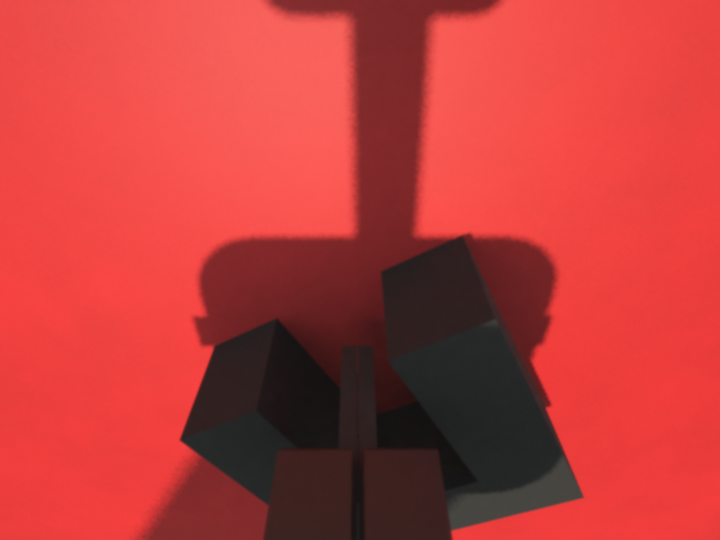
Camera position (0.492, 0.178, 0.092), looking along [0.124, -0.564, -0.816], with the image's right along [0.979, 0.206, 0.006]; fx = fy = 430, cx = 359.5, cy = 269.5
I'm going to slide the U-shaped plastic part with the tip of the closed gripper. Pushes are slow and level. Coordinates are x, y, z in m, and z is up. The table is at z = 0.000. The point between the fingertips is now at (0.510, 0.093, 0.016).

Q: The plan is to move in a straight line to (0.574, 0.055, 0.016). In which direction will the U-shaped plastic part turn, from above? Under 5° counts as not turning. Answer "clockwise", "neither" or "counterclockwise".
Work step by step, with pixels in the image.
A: The push goes from (357, 372) to (525, 476).
In the image, it goes mostly right.
The center of mass is at (400, 427).
The push's line passes above the center of mass.
Pushing right, above the center of mass, turns it clockwise.
Answer: clockwise
